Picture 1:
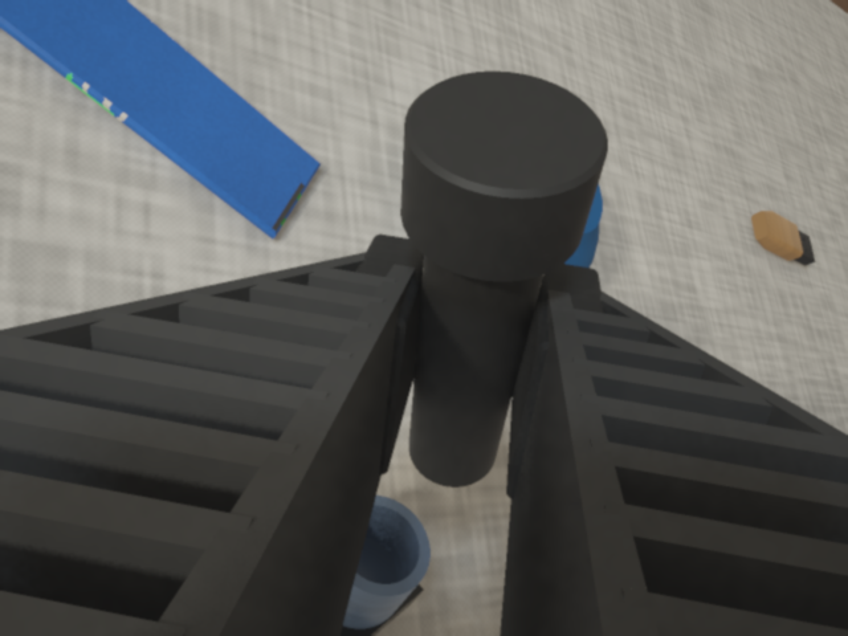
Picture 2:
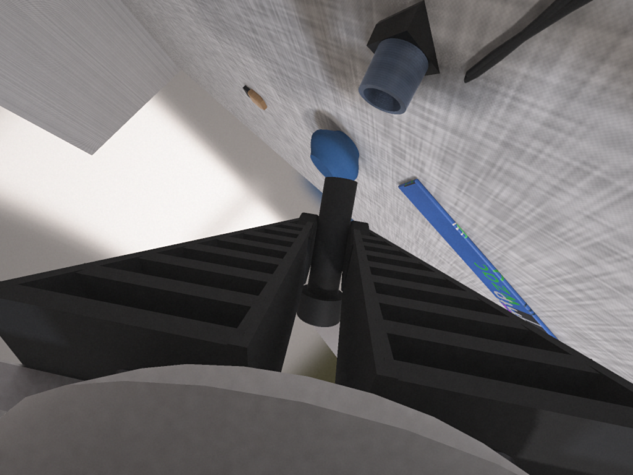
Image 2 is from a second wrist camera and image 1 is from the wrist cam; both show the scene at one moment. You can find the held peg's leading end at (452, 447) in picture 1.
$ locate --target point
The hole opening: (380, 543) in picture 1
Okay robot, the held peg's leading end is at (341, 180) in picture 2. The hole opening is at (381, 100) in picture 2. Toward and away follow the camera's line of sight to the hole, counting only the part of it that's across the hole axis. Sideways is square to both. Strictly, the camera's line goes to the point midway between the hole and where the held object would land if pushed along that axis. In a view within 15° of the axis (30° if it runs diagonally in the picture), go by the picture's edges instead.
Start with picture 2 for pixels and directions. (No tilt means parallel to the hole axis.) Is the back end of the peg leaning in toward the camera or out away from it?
toward
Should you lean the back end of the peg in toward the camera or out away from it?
away
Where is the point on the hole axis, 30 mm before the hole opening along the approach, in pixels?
(342, 179)
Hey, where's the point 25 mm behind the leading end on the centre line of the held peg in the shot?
(330, 244)
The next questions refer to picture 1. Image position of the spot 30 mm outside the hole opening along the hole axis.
(449, 448)
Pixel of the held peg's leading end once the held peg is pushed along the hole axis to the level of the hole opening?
(381, 544)
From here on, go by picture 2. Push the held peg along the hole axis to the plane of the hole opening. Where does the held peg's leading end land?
(380, 99)
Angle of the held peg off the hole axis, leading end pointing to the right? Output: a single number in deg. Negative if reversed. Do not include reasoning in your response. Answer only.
-17.1
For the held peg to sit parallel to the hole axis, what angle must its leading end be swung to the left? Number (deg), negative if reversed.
-17.1
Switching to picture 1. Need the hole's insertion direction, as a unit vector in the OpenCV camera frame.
[-0.37, 0.65, 0.66]
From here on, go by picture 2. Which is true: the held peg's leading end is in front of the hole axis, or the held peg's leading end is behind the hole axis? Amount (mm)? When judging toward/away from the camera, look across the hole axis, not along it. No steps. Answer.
in front, 0.1 mm
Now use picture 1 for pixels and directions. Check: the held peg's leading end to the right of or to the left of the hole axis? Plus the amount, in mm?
right, 0.3 mm
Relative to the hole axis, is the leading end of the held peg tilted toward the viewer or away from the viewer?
away
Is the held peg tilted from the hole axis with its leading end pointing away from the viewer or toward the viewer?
away
